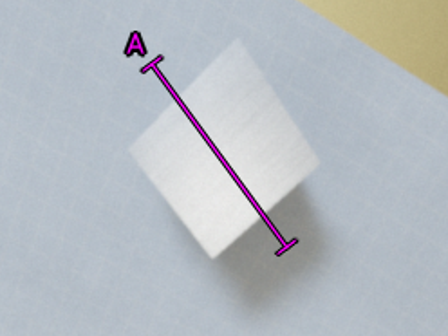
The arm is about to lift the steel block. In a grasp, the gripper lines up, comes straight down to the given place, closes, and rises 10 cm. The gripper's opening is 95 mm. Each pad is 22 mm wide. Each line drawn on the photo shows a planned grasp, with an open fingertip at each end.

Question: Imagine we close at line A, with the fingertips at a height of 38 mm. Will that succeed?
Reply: Yes.
